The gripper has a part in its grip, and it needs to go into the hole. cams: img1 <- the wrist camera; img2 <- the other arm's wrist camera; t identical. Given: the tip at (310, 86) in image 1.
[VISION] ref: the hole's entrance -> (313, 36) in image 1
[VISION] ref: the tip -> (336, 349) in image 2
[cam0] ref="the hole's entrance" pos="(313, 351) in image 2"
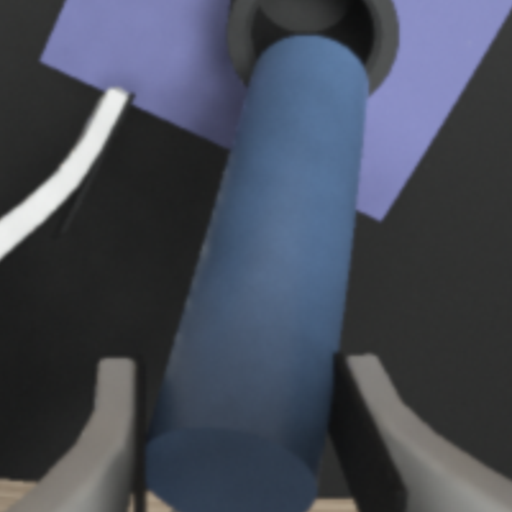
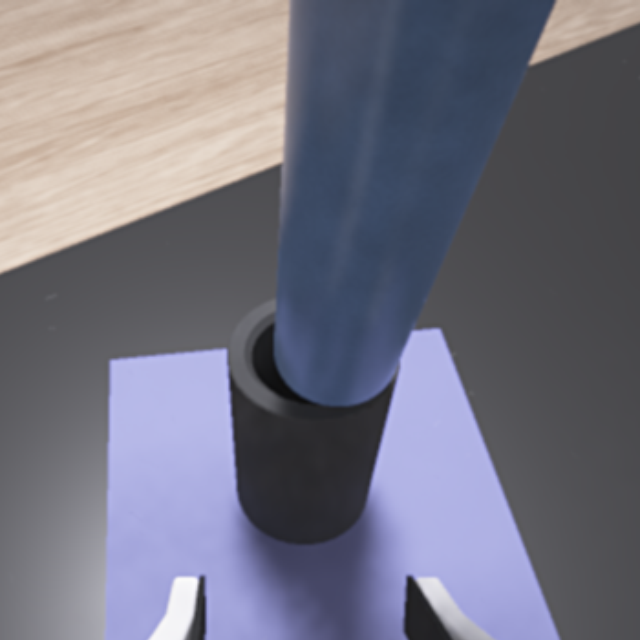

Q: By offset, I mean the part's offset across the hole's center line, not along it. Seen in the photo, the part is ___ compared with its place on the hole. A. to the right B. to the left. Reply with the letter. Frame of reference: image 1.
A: B
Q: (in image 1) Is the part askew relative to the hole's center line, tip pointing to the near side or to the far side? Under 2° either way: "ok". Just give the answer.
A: near side
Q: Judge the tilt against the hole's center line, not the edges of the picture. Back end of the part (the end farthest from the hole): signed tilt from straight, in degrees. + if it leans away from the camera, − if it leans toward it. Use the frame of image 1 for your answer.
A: 12°
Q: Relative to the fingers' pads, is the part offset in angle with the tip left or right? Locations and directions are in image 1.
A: right
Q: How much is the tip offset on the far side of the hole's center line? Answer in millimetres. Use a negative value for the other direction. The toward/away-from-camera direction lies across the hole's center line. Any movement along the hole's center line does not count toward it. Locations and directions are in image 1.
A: 9
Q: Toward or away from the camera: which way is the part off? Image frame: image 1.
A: Away from the camera
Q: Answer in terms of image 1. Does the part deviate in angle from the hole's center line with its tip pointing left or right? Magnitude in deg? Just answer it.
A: 9° right
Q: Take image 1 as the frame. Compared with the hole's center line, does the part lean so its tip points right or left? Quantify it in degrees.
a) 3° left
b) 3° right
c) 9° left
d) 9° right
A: d
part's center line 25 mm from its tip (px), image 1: (297, 152)
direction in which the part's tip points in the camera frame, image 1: [0.24, -0.60, 0.76]
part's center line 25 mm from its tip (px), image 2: (351, 283)
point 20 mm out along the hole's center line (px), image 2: (318, 286)
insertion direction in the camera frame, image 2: [0.04, 0.58, 0.82]
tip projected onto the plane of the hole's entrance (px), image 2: (332, 377)
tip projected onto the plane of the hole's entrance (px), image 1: (308, 72)
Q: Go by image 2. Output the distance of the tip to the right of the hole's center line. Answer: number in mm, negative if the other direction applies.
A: 5
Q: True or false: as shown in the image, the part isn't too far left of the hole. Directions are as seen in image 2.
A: True
